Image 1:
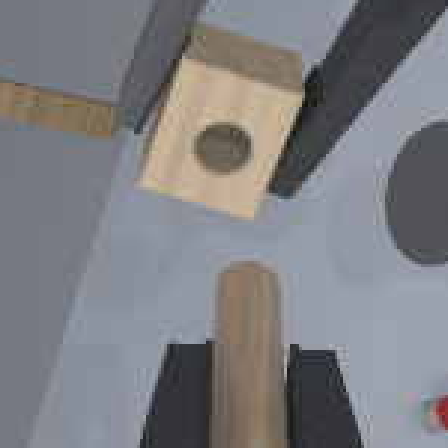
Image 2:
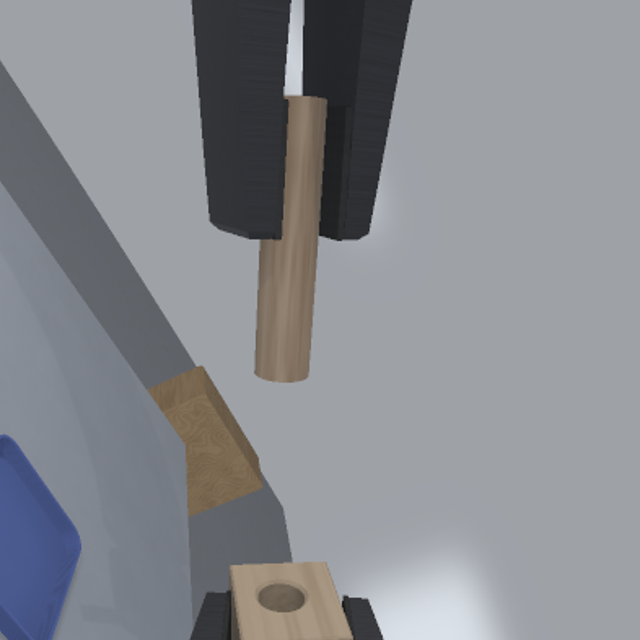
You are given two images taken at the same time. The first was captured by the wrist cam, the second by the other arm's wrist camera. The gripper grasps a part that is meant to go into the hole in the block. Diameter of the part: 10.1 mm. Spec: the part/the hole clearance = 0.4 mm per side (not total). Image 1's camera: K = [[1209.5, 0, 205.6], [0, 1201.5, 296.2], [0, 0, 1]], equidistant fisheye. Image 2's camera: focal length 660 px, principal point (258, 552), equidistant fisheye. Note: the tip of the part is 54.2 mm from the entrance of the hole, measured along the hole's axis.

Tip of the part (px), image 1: (247, 288)
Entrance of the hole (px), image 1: (223, 150)
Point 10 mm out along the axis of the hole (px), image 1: (222, 172)
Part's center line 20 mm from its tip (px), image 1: (247, 363)
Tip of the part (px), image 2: (281, 373)
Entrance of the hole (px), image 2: (281, 595)
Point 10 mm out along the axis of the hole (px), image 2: (284, 559)
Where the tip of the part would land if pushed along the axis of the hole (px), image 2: (267, 603)
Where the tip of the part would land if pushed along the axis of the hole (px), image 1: (246, 142)

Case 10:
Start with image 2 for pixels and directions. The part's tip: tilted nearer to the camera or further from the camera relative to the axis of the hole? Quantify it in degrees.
0.0°

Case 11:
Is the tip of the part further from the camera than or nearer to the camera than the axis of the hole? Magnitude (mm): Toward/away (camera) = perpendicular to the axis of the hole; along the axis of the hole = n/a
Nearer, 4 mm

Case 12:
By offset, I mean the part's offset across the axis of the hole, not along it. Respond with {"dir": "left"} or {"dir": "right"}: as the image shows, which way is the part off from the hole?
{"dir": "left"}
